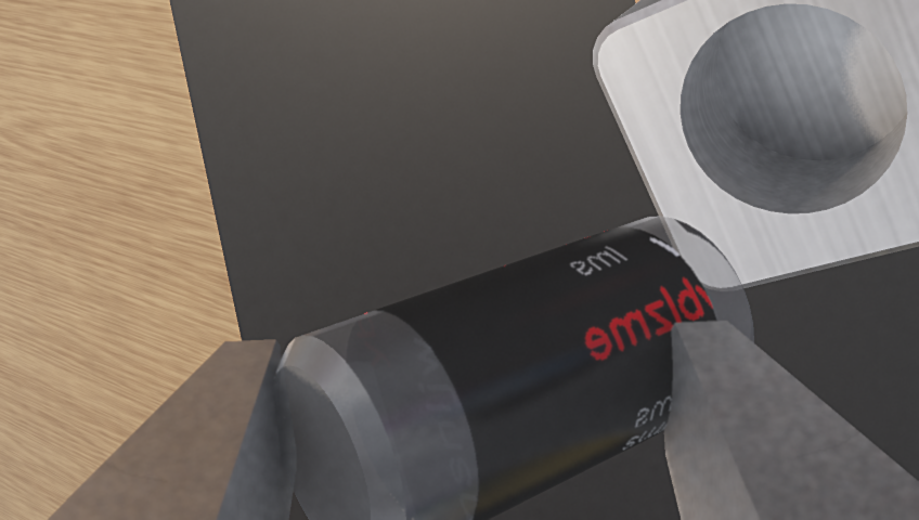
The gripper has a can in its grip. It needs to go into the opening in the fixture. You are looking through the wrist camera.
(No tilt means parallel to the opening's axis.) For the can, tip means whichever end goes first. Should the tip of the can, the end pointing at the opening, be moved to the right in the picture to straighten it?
No

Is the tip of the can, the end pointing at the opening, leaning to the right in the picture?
Yes

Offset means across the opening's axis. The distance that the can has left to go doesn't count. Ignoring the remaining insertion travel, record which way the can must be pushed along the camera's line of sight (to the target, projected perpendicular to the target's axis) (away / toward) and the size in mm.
Toward, 7.7 mm
